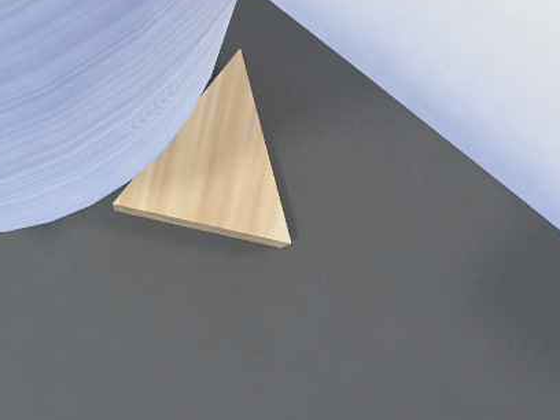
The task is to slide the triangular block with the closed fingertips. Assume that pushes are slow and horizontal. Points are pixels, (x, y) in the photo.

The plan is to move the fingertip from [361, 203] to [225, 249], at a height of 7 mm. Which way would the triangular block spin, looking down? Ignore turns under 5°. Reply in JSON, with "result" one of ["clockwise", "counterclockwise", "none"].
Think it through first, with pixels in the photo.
In the photo, it goes mostly left.
The center of mass is at [211, 169].
The push's line passes below the center of mass.
Pushing left, below the center of mass, turns it clockwise.
Answer: {"result": "clockwise"}
